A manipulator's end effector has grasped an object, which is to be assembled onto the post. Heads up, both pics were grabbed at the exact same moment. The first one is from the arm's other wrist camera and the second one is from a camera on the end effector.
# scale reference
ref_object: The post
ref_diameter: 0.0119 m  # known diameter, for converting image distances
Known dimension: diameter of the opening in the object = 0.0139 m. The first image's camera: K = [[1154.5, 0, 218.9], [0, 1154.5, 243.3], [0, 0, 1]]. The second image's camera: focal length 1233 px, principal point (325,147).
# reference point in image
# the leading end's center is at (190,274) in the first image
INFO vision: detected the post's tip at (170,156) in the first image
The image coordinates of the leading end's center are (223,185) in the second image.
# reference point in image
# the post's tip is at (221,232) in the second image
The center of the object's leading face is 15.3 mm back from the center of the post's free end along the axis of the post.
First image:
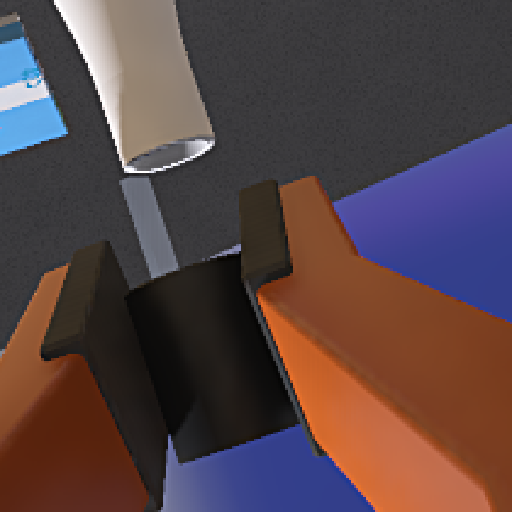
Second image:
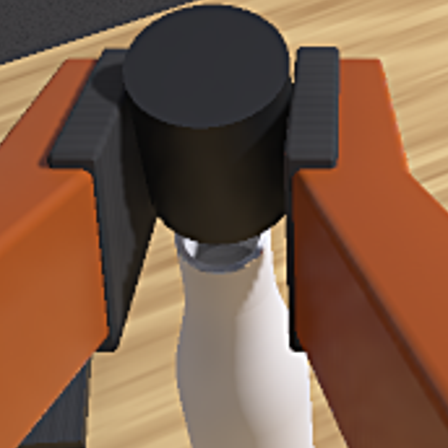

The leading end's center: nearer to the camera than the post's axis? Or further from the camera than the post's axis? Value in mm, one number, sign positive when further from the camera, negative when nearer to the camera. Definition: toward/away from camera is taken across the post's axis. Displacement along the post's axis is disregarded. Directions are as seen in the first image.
-4
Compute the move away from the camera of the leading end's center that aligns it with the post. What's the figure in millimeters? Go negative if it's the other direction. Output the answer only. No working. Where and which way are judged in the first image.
4
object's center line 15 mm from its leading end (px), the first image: (231,394)
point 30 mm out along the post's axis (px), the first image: (248,387)
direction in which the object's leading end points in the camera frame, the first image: [-0.32, -0.94, 0.15]
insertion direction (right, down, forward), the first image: [-0.32, -0.94, 0.15]
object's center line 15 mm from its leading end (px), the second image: (211,99)
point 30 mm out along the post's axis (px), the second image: (198,73)
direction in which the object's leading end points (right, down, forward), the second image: [0.02, 0.62, 0.79]
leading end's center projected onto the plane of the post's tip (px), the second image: (233,258)
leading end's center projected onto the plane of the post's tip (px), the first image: (151,155)
